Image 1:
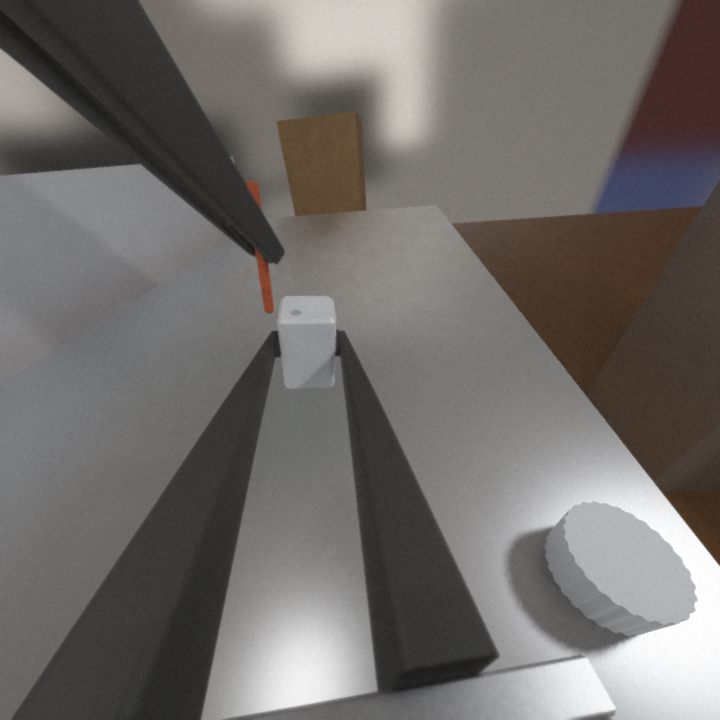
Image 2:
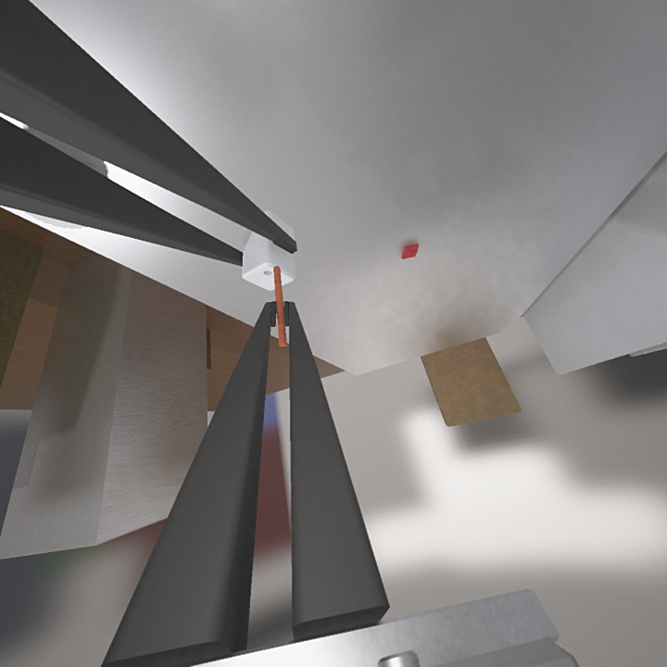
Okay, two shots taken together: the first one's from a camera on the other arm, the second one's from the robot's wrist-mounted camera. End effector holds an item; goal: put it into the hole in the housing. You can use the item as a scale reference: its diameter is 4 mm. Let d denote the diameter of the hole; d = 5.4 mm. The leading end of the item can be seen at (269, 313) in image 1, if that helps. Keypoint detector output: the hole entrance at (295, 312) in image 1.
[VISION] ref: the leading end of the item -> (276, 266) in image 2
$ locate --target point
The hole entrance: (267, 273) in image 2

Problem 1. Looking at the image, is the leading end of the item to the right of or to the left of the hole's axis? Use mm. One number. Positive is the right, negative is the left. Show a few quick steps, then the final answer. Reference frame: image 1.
Leading end at (269, 313), hole at (295, 312)
Gap along the axis ≈ 1.3 mm
Pushed straight in, it lands at (270, 315)
Its miss has a component of 25.7 px to the left
Scale that way ≈ 2.38 px/mm
Offset = 25.7 / 2.38 = 10.8 mm
Answer: -10.8
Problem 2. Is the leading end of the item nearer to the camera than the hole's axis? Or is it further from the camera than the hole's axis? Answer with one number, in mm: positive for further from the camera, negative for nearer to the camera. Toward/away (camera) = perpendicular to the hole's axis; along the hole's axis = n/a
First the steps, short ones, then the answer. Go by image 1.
Image 1: leading end at (269, 313), hole at (295, 312)
Image 2: leading end at (276, 266), hole at (267, 273)
Let g be the gap along the axis, d the offset away from image 1's camera, and s the offset to the right in image 1
s ≈ -10.8 mm
In image 1 it looks 0.2 mm out along the axis: 0.88 g + 0.47 d + 0.02 s = 0.2
In image 2 it looks 4.9 mm across the axis (right is positive): 0.82 d - 0.57 s = 4.9
Solving: g = 1.3 mm, d = -1.5 mm
Answer: -1.5
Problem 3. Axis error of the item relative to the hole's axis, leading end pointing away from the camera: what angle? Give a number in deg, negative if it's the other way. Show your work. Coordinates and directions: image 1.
Leading end at (269, 313)
30 mm back along its center line: (259, 236)
If it were straight, that would be at (259, 238)
The difference has a component of 1.7 px further from the camera
At about 0.74 px/mm, that's 1.7 / 0.74 = 2.3 mm
Its tail end leans asin(2.3 / 30) = 4° that way, so its leading end points nearer to the camera
Answer: -4
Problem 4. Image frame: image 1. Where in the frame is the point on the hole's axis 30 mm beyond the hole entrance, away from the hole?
(290, 241)
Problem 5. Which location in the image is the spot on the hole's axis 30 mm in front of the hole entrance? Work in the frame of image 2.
(267, 318)
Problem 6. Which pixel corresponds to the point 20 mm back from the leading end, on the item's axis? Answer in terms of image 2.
(279, 298)
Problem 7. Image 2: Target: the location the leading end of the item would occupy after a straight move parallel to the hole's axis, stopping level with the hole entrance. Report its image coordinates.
(276, 264)
